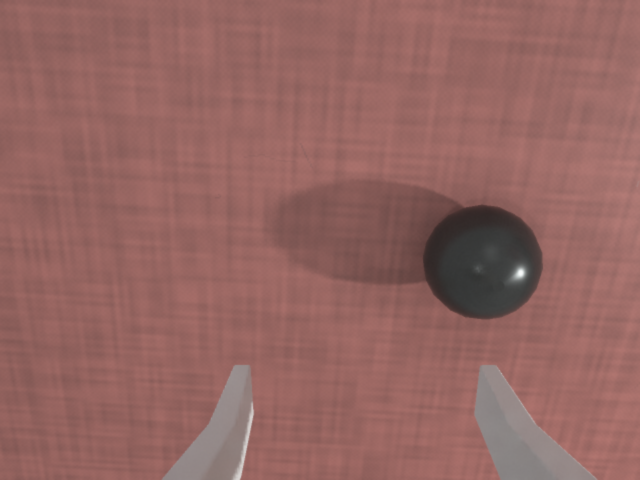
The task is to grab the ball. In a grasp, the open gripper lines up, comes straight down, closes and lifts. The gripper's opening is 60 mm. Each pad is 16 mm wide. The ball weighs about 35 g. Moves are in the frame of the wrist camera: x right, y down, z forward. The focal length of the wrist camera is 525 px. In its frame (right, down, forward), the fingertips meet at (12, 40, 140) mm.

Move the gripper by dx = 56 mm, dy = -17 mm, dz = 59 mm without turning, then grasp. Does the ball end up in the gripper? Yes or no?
No
